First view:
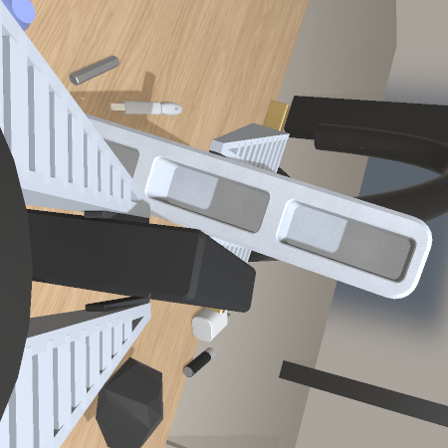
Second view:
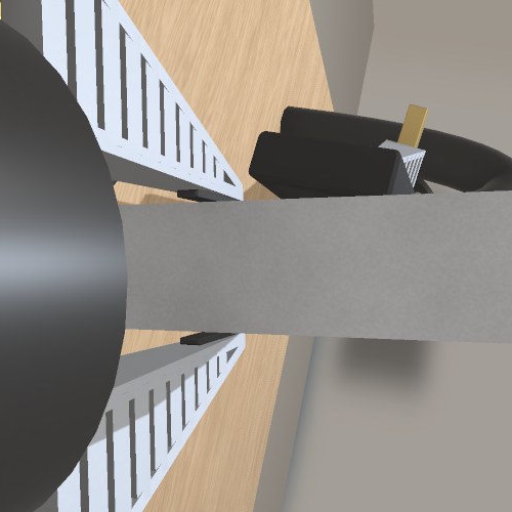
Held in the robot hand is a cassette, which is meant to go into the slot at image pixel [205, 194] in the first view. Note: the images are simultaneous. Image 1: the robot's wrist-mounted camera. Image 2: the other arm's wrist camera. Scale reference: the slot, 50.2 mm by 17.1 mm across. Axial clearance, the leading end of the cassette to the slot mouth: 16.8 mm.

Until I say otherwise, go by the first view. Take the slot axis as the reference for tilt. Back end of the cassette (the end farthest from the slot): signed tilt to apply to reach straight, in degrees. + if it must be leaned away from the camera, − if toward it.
3°
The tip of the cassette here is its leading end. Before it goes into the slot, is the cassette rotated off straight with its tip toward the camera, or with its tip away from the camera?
It's rotated with its tip away from the camera.
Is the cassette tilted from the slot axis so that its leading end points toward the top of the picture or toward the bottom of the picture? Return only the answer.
Down
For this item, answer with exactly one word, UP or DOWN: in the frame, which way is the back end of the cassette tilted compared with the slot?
UP
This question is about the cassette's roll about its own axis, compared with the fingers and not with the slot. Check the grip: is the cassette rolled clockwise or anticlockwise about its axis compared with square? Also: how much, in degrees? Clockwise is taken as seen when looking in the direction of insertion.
Clockwise, 7 deg
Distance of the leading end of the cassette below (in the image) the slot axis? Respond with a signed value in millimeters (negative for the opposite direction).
33
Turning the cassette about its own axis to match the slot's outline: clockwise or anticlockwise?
Clockwise
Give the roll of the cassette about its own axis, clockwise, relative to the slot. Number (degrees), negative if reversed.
-12
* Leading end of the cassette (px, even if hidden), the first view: [187, 281]
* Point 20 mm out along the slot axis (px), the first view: [182, 185]
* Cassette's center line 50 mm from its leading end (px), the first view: [106, 255]
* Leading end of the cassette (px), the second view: [320, 162]
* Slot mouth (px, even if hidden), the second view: [264, 264]
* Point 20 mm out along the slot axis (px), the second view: [293, 263]
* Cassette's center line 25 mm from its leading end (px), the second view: [343, 190]
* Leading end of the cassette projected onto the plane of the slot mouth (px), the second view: [298, 147]
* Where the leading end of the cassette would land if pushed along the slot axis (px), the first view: [205, 278]
